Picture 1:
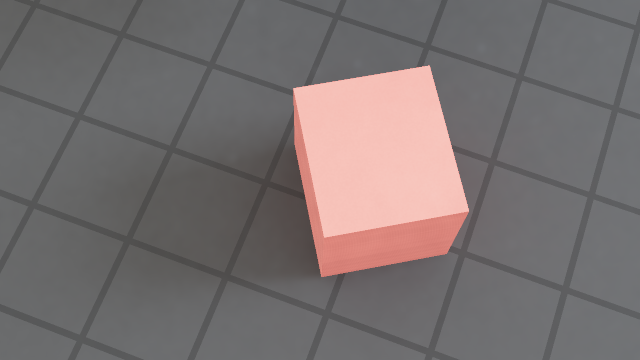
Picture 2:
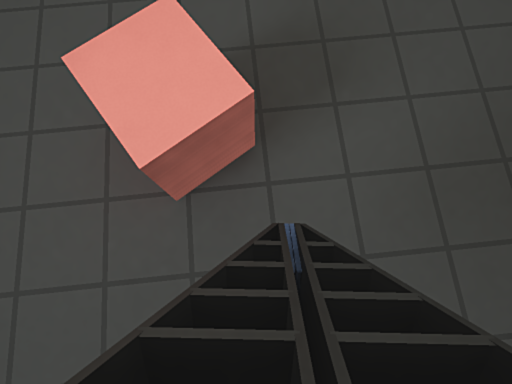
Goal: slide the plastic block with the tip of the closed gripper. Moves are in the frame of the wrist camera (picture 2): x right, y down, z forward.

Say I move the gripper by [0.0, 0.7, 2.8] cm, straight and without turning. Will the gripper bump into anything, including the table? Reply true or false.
false

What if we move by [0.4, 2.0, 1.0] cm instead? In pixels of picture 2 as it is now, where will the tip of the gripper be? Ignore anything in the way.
[295, 291]

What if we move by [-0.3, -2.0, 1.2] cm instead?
[275, 181]
